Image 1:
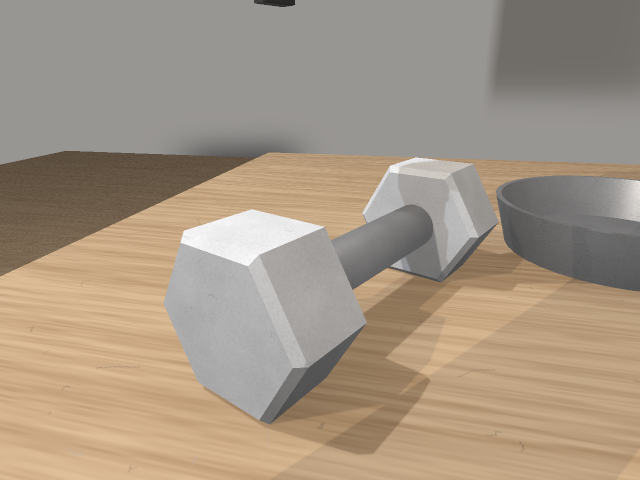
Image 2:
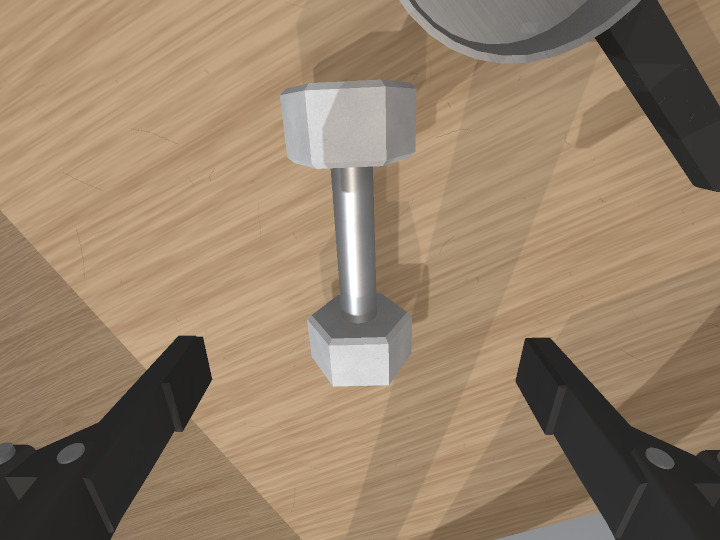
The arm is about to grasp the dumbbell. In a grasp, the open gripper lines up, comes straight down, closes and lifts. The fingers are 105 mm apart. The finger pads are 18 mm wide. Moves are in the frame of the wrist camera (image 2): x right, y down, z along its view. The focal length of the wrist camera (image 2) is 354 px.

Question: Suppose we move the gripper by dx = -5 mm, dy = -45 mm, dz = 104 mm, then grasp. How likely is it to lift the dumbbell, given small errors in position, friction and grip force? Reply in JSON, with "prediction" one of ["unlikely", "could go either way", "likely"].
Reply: {"prediction": "could go either way"}

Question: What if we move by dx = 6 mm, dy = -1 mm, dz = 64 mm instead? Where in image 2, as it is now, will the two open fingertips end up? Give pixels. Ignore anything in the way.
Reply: (273, 326) and (475, 327)

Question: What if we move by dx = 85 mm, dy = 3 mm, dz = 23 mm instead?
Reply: (444, 350) and (707, 352)

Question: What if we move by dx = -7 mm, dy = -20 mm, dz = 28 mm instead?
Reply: (219, 293) and (471, 294)

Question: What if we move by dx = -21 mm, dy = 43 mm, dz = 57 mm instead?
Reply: (214, 415) and (425, 416)
